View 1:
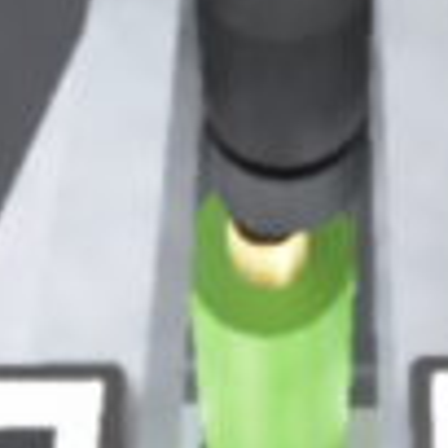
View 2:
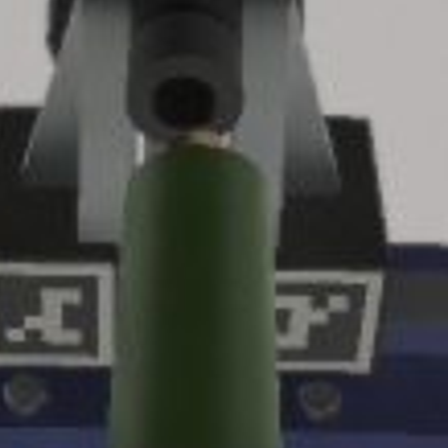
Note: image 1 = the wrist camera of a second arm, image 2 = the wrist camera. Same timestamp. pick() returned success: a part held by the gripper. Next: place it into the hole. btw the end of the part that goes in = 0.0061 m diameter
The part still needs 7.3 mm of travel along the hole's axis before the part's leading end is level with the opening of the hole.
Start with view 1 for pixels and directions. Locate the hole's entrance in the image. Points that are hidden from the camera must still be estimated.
[287, 155]

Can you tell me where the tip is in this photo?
[268, 208]

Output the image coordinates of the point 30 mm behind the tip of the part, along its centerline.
[274, 393]

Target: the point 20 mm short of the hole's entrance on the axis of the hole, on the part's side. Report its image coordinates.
[289, 295]

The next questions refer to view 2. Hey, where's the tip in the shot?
[198, 154]

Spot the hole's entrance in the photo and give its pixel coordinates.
[184, 103]

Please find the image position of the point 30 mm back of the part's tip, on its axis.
[194, 431]

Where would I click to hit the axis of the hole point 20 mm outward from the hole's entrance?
[179, 258]

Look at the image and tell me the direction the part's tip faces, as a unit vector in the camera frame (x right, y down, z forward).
[-0.03, -0.64, 0.77]

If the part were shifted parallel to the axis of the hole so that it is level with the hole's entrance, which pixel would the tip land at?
[199, 102]

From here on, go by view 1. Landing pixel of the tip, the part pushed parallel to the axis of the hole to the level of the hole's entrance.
[266, 154]

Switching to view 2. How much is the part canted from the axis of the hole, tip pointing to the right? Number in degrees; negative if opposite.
0

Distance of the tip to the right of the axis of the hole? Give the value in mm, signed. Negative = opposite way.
1.4

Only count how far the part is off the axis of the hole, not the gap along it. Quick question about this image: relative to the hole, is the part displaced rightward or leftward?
It's displaced rightward.

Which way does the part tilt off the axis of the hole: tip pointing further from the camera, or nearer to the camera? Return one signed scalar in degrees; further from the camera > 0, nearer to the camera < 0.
0
